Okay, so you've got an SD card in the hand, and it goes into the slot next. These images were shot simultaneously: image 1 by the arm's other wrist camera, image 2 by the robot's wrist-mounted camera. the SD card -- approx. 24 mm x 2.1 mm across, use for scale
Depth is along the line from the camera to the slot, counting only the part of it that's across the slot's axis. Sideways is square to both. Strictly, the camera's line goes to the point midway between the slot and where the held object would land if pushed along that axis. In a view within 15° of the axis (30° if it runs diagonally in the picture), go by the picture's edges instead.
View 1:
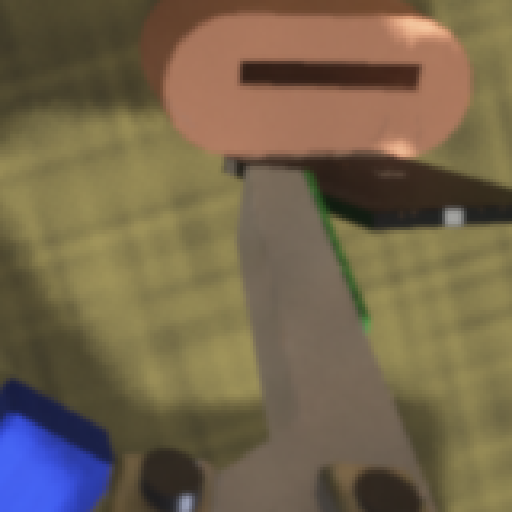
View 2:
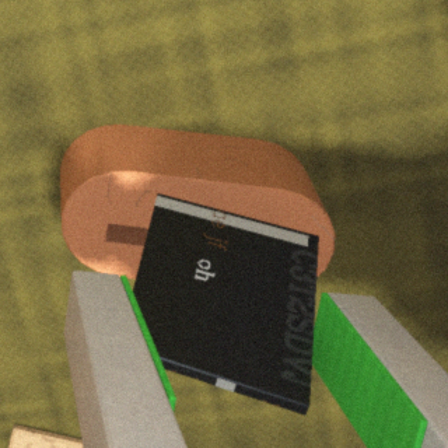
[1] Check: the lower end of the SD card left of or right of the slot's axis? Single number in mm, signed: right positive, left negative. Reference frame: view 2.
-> 8.6
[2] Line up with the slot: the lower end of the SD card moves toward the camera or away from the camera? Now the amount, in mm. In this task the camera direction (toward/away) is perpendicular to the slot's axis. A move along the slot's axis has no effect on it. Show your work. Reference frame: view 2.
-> View 2: leading end at [234, 217], slot at [184, 243]
View 1: leading end at [302, 160], slot at [330, 75]
Let g be the gap along the axis, d the offset away from view 2's camera, and s the offset to the right in view 2
s ≈ 8.6 mm
In view 2 it looks -2.7 mm out along the axis: 0.56 g + 0.83 d - 0.04 s = -2.7
In view 1 it looks 5.1 mm out along the axis: 0.46 g - 0.79 d - 0.41 s = 5.1
Solving: g = 6.4 mm, d = -7.2 mm
Answer: away, 7.2 mm
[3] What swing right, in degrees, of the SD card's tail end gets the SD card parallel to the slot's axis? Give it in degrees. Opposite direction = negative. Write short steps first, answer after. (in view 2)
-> Leading end at [234, 217]
30 mm back along its center line: [211, 367]
If it were straight, that would be at [277, 344]
The difference has a component of 70.5 px left
At about 8.05 px/mm, that's 70.5 / 8.05 = 8.8 mm
Its tail end leans asin(8.8 / 30) = 17° that way, so its leading end points right
Answer: 17
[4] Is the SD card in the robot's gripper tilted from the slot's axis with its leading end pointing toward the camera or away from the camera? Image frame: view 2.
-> toward
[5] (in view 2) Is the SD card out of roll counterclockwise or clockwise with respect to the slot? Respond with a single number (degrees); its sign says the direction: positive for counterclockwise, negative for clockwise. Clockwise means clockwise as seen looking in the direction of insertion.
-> -1
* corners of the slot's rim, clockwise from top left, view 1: [241, 60], [421, 65], [418, 89], [239, 85]
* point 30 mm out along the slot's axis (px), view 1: [426, 163]
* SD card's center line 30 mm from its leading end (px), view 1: [456, 212]
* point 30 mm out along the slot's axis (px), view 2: [213, 364]
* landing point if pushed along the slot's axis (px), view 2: [227, 196]
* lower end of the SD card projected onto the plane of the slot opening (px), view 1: [287, 141]
